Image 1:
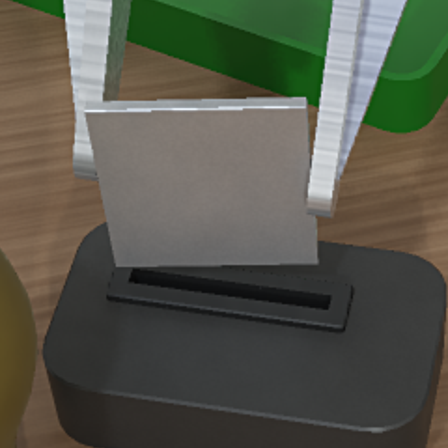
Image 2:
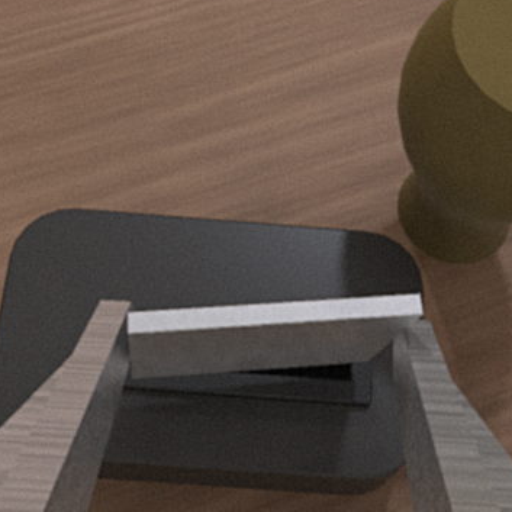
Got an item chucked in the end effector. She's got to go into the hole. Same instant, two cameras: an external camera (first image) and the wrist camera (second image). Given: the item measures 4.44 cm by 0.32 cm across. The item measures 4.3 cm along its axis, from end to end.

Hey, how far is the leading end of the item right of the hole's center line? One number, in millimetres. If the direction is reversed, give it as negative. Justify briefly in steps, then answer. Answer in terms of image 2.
Leading end at [250, 361], hole at [236, 362]
Gap along the axis ≈ 7.0 mm
Pushed straight in, it lands at [249, 371]
Its miss has a component of 13.1 px right
Scale that way ≈ 5.14 px/mm
Offset = 13.1 / 5.14 = 2.5 mm
Answer: 2.5

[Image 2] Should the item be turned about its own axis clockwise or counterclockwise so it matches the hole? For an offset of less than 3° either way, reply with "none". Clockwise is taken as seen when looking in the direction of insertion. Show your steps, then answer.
Across its leading end, its midline runs from [131, 370] to [365, 353]
Matched to the hole, that would run from [132, 351] to [366, 371]
So it's rolled about 9° counterclockwise
Answer: clockwise

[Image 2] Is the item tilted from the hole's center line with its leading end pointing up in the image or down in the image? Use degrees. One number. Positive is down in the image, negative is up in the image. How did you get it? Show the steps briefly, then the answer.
Leading end at [250, 361]
30 mm back along its center line: [268, 330]
If it were straight, that would be at [258, 313]
The difference has a component of 16.5 px down in the image
At about 5.99 px/mm, that's 16.5 / 5.99 = 2.8 mm
Its top leans asin(2.8 / 30) = 5° that way, so its leading end points up in the image
Answer: -5

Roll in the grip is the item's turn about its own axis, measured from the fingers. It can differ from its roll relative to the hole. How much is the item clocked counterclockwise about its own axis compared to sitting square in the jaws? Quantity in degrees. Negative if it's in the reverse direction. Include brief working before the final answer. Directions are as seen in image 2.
Across its leading end, its midline runs from [131, 370] to [365, 353]
Square in the fingers, that would run from [132, 352] to [366, 370]
So it's rolled about 9° counterclockwise
Answer: 9

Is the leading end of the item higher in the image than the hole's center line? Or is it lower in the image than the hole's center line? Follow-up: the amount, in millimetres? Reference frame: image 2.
1.7 mm lower

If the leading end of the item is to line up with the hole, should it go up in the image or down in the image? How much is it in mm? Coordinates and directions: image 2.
1.7 mm up
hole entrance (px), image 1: [229, 289]
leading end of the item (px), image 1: [217, 261]
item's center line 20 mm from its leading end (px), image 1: [207, 191]
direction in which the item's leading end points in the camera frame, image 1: [0.05, 0.66, 0.75]
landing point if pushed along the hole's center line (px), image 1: [219, 282]
